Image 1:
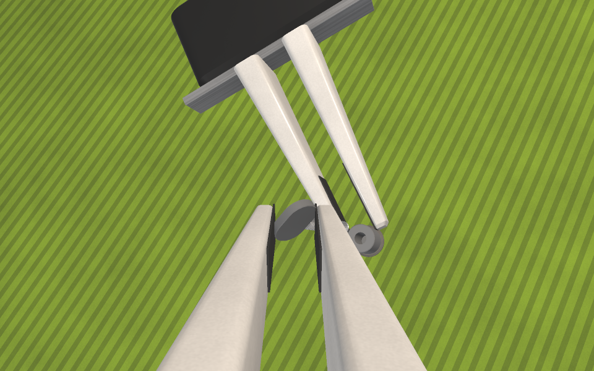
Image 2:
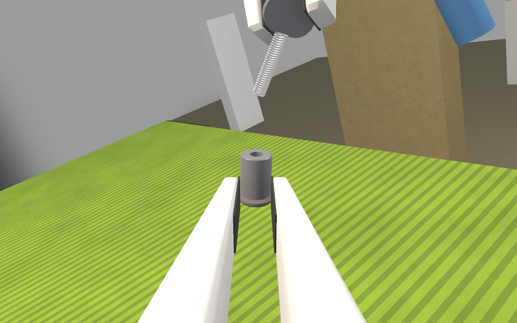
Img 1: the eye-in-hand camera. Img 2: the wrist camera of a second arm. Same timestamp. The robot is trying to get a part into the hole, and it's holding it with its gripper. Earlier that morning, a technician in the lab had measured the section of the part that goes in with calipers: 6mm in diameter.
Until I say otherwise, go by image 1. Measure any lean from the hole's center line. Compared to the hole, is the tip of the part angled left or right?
Right.

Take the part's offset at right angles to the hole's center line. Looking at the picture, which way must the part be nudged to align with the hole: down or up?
Down

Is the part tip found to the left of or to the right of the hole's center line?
Left

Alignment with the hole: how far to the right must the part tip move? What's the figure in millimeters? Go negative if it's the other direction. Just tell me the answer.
1.8
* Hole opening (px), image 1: [360, 238]
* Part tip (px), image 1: [343, 227]
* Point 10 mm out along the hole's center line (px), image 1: [356, 236]
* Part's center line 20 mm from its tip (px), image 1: [317, 224]
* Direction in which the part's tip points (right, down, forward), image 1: [0.66, 0.15, 0.74]
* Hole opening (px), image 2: [256, 154]
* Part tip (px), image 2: [258, 93]
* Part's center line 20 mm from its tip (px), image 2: [275, 50]
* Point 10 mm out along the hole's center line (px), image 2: [256, 133]
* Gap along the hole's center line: 29.3 mm
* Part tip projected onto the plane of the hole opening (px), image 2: [257, 156]
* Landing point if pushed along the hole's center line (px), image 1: [356, 233]

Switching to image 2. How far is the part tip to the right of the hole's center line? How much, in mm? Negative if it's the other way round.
0.5

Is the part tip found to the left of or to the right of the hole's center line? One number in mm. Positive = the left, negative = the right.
-0.5

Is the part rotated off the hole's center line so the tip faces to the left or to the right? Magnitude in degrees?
Left, 20°

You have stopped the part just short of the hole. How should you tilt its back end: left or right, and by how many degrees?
Left, 20°
